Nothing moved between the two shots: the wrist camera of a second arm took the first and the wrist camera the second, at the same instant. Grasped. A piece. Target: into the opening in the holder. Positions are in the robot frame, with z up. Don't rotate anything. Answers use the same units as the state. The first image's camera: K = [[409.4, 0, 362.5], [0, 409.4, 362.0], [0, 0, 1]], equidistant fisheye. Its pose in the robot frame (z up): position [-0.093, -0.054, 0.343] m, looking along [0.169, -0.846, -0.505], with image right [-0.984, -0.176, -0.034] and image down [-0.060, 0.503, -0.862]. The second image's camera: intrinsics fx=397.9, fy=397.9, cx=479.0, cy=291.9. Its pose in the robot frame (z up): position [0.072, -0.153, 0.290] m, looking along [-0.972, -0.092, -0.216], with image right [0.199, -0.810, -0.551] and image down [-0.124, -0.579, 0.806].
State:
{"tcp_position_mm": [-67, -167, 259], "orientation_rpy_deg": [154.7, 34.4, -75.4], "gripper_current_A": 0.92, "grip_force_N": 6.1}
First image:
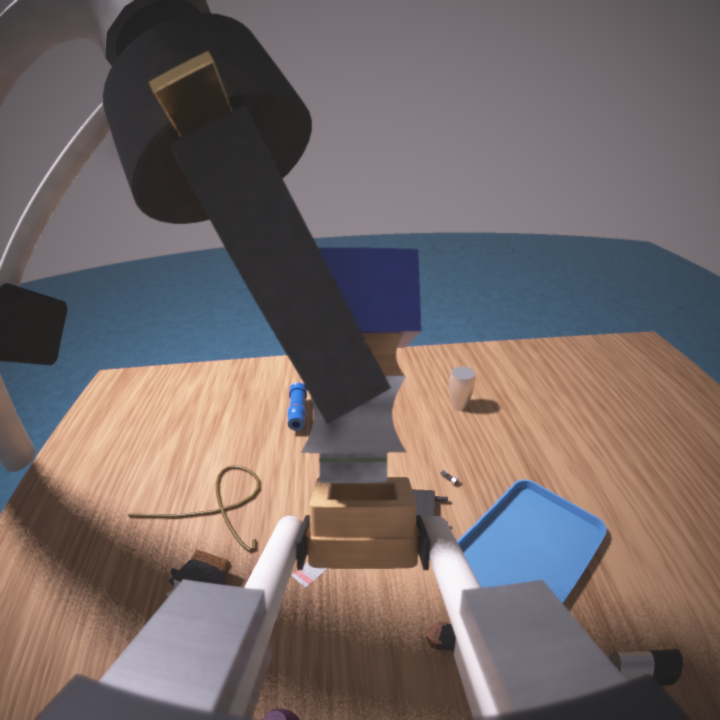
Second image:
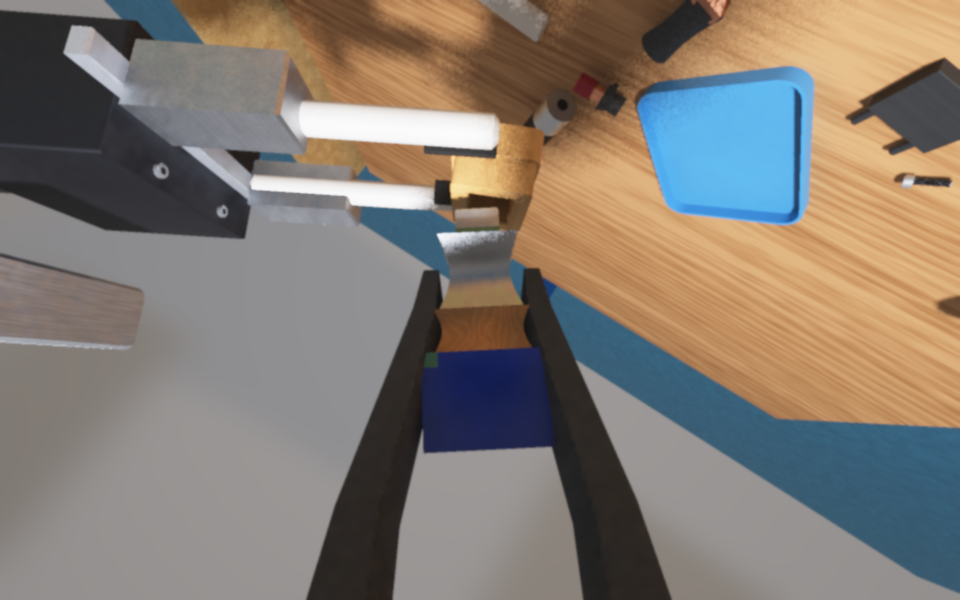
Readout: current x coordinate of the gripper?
-67 mm
